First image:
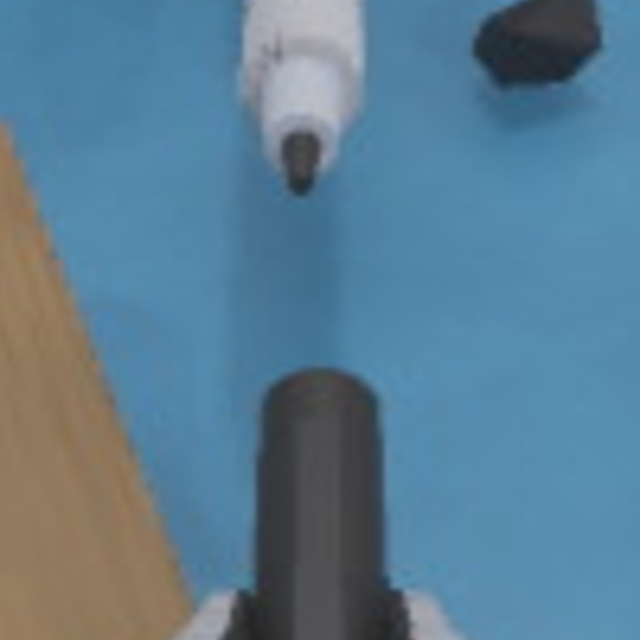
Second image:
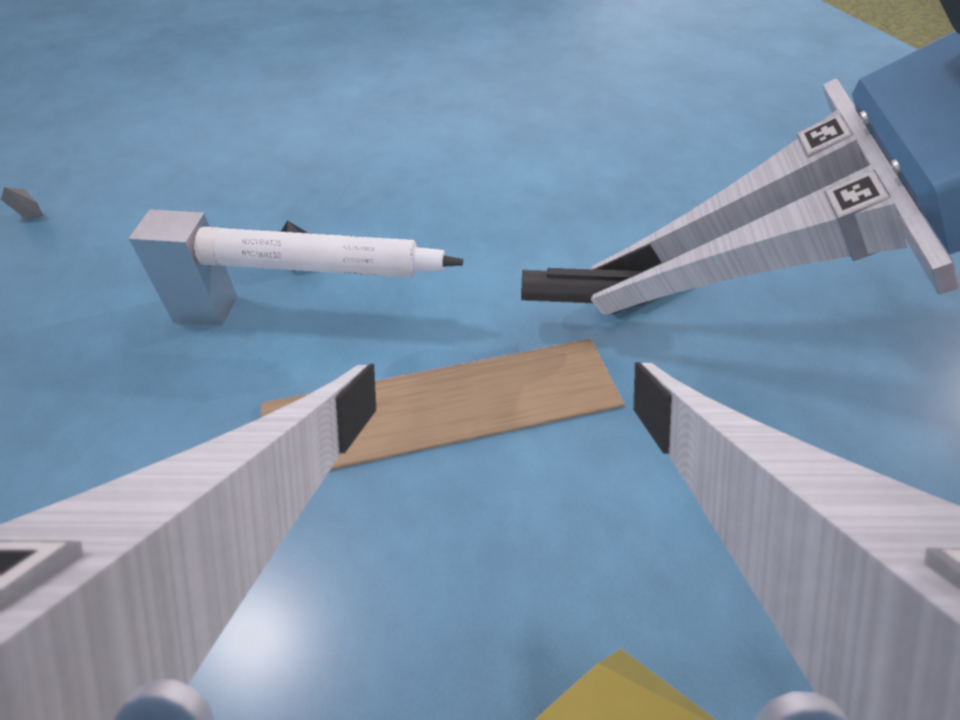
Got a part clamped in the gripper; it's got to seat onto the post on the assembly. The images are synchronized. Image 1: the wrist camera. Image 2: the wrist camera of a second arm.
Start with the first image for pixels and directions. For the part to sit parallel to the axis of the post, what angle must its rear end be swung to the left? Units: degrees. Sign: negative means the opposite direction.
0
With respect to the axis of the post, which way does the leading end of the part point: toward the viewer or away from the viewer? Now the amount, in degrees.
2° away
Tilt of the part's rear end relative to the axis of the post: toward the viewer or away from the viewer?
toward
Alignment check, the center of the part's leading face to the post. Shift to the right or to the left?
left
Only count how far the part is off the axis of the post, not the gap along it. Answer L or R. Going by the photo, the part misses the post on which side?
R
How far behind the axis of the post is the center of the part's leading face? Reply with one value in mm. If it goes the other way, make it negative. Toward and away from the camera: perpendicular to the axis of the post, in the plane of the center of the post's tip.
+13.9
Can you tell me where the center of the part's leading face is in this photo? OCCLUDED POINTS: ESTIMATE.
(320, 413)
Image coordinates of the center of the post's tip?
(300, 186)
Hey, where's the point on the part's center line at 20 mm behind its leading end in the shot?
(320, 528)
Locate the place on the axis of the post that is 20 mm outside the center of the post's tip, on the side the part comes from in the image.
(298, 282)
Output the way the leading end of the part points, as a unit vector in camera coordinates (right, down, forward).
[0.02, -0.72, 0.69]
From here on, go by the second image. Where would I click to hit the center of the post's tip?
(463, 262)
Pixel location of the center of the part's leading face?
(521, 285)
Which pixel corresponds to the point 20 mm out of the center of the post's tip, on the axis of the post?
(506, 264)
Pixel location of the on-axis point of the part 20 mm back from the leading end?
(563, 286)
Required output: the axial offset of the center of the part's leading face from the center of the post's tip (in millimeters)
27.6
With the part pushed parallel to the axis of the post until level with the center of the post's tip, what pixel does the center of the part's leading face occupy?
(463, 281)
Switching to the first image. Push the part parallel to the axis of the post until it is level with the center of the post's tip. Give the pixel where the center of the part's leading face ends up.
(320, 275)
